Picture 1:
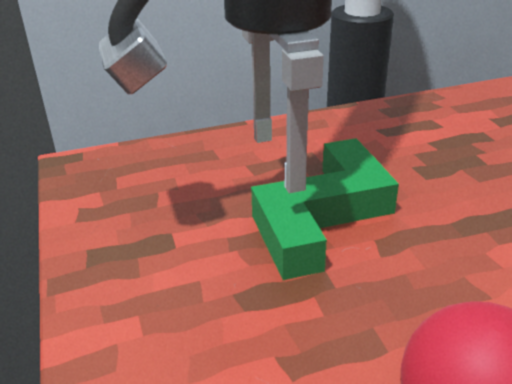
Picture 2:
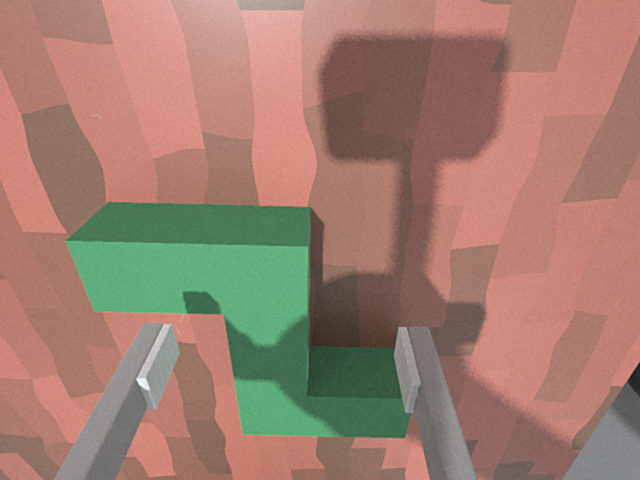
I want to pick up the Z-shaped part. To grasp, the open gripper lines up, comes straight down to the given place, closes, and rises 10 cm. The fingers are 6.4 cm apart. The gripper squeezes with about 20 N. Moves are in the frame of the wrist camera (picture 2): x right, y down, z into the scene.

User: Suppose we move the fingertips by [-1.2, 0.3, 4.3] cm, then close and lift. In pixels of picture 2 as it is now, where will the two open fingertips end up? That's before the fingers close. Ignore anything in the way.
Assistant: [187, 316] and [344, 319]

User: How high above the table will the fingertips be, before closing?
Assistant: 1.3 cm

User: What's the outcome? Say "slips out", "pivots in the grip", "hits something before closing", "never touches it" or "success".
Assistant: success

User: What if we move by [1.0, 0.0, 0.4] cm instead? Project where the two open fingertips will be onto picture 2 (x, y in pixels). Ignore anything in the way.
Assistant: [215, 334] and [427, 337]
